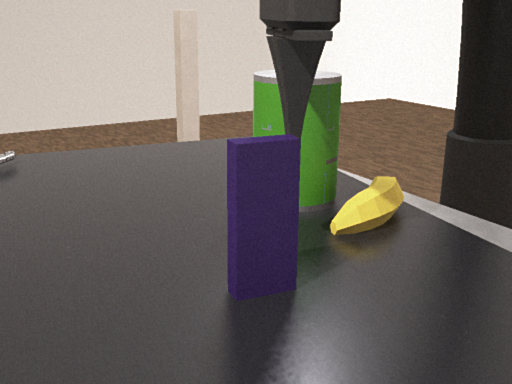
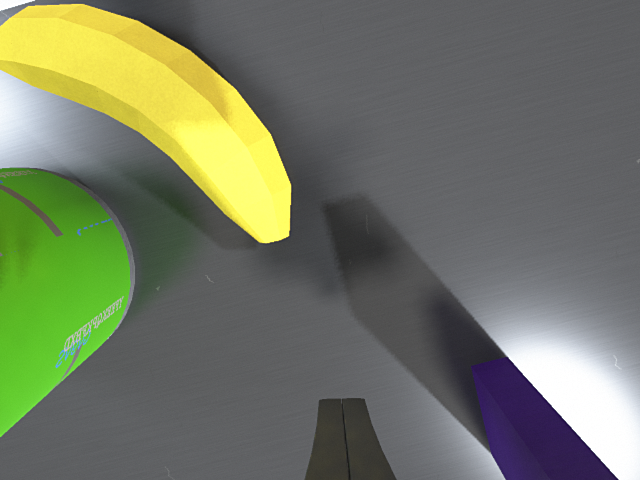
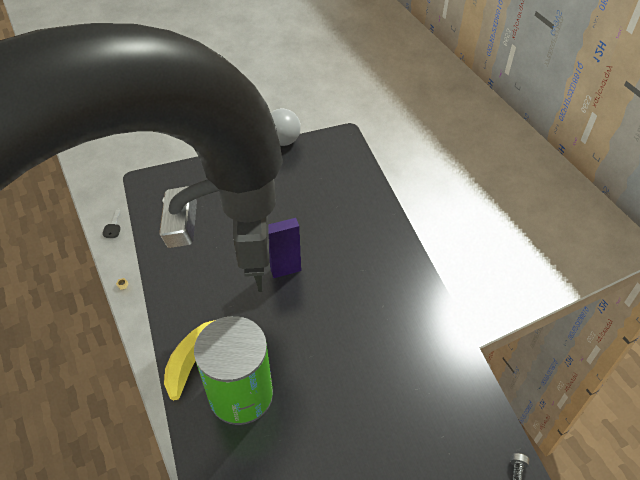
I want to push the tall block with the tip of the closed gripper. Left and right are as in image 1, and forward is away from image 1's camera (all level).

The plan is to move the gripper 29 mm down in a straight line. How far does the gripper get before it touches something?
All the way
